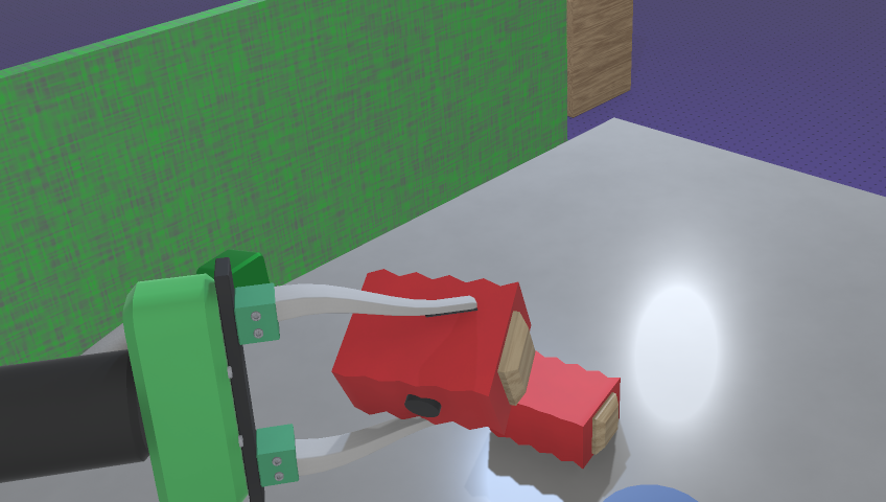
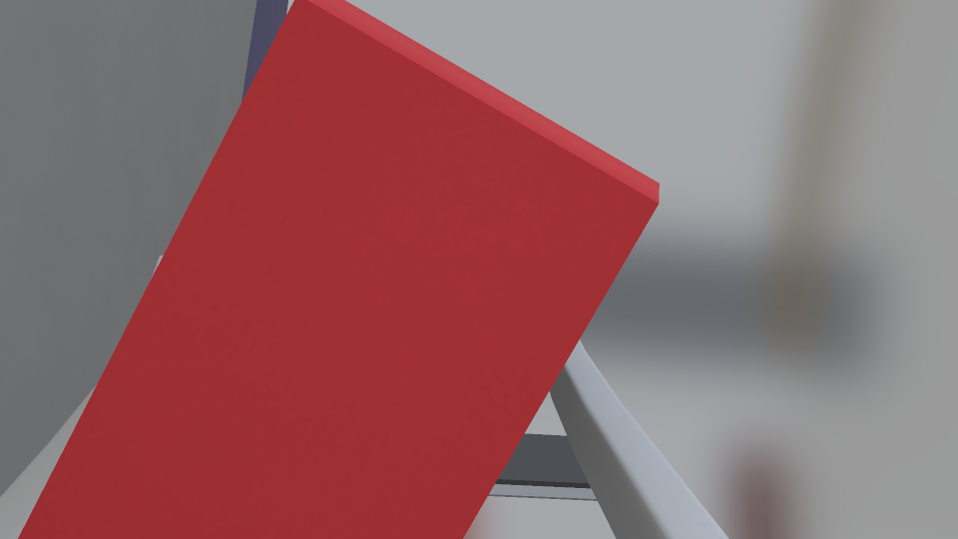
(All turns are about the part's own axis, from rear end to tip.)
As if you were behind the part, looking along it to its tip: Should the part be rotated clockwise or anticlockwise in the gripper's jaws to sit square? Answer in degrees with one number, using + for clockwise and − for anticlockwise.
-32
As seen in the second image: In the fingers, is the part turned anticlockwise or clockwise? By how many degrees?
clockwise, 32°
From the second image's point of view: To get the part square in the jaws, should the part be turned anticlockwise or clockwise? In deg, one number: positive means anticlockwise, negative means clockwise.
32
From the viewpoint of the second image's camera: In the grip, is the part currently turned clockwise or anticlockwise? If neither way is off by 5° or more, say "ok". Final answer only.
clockwise
